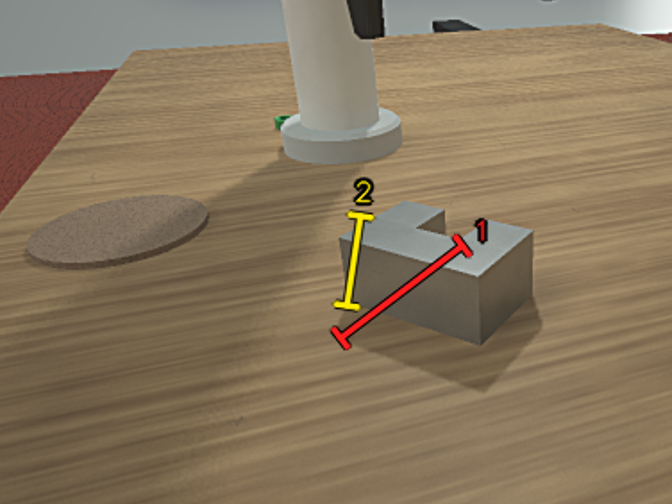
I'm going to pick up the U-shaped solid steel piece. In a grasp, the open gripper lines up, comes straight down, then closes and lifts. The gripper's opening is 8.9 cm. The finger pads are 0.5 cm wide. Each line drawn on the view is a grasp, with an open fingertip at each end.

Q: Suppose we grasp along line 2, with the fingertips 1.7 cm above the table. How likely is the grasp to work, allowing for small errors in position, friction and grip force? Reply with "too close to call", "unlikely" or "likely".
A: unlikely
